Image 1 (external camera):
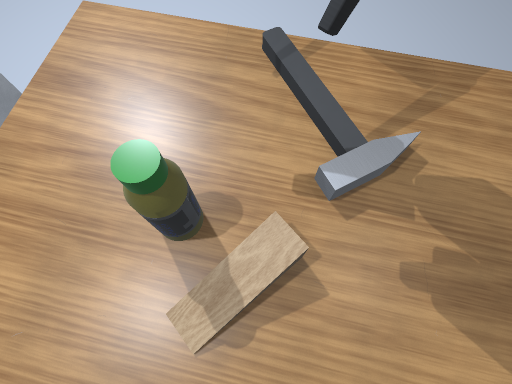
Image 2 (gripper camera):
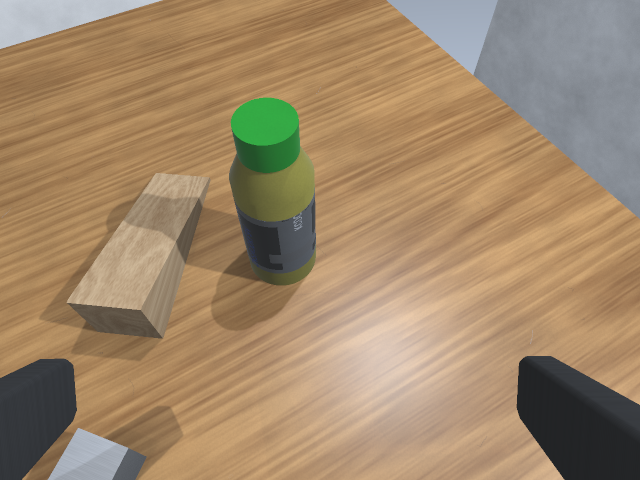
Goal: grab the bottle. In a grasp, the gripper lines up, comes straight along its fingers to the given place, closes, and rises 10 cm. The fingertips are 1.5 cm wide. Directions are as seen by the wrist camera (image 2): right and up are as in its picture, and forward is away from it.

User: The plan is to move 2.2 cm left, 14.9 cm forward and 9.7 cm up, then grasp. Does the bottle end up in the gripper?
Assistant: Yes

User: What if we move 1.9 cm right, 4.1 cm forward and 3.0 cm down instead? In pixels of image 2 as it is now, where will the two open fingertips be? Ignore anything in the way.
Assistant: [207, 444] and [524, 442]
